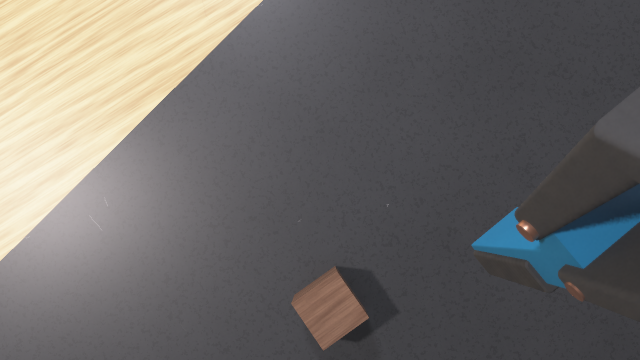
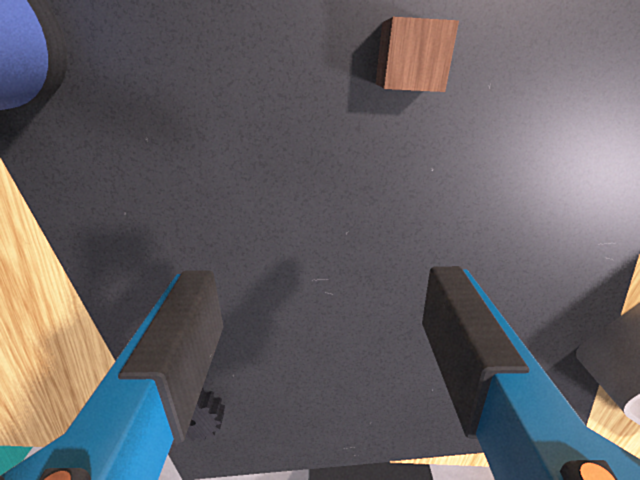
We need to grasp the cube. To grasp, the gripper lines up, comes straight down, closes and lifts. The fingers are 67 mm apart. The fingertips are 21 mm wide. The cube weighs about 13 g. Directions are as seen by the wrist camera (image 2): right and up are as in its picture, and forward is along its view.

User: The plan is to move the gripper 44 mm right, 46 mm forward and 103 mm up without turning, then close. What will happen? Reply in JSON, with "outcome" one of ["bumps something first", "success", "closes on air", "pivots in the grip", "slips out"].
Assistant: {"outcome": "success"}

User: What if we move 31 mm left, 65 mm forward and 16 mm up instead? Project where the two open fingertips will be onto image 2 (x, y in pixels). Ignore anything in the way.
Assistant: [194, 246] and [326, 244]

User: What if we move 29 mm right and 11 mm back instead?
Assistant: [307, 306] and [534, 302]
